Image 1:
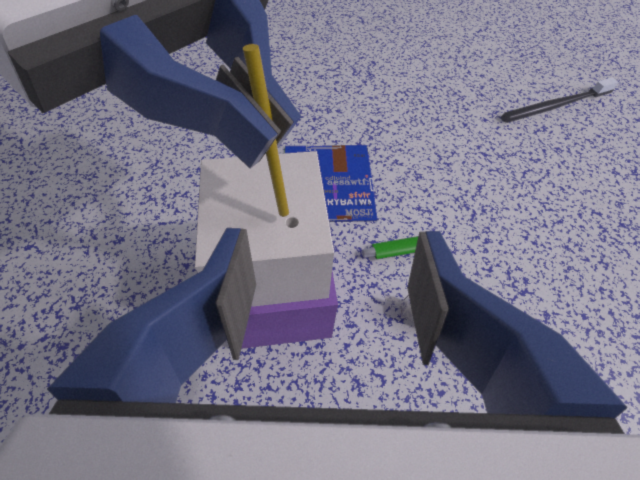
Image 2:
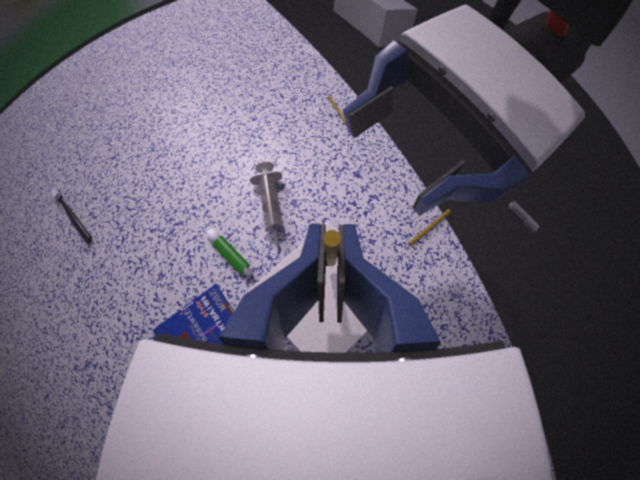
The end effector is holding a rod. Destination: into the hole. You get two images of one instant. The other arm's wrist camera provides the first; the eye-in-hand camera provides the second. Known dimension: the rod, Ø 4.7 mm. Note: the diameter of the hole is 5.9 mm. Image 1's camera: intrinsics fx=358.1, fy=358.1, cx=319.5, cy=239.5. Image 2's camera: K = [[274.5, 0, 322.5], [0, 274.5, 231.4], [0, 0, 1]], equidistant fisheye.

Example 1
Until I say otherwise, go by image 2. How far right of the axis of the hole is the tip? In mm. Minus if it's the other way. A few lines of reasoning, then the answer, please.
Tip at (331, 261), hole at (326, 261)
Gap along the axis ≈ 7.7 mm
Pushed straight in, it lands at (330, 265)
Its miss has a component of 3.9 px right
Scale that way ≈ 1.81 px/mm
Offset = 3.9 / 1.81 = 2.2 mm
Final answer: 2.2
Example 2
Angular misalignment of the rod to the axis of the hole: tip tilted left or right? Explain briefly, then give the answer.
Tip at (331, 261)
50 mm back along its center line: (331, 248)
If it were straight, that would be at (341, 225)
The difference has a component of 10.1 px left
At about 2.87 px/mm, that's 10.1 / 2.87 = 3.5 mm
Its top leans asin(3.5 / 50) = 4° that way, so its tip points right
Final answer: Right
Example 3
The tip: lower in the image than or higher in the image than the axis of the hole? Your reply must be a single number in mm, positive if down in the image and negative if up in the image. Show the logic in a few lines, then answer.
Tip at (331, 261), hole at (326, 261)
Gap along the axis ≈ 7.7 mm
Pushed straight in, it lands at (330, 265)
Its miss has a component of 4.1 px down in the image
Scale that way ≈ 1.75 px/mm
Offset = 4.1 / 1.75 = 2.3 mm
Final answer: 2.3
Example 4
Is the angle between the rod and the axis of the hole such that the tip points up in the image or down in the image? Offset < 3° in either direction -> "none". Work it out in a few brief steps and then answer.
Tip at (331, 261)
50 mm back along its center line: (331, 248)
If it were straight, that would be at (341, 225)
The difference has a component of 21.7 px down in the image
At about 2.71 px/mm, that's 21.7 / 2.71 = 8.0 mm
Its top leans asin(8.0 / 50) = 9° that way, so its tip points up in the image
Final answer: Up
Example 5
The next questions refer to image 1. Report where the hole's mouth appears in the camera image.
(291, 222)
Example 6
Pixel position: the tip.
(284, 212)
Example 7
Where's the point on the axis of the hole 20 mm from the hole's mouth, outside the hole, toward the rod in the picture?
(289, 195)
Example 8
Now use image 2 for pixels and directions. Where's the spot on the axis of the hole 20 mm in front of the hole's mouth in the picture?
(329, 250)
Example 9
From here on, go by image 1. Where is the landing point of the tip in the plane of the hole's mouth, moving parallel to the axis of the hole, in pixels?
(285, 222)
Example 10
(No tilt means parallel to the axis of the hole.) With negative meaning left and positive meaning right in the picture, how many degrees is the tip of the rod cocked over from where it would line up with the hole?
4°
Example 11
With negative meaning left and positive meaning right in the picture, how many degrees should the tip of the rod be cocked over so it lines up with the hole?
-4°
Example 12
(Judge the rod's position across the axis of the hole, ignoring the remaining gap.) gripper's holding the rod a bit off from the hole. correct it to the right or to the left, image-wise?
to the right
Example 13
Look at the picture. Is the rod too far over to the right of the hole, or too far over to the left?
left
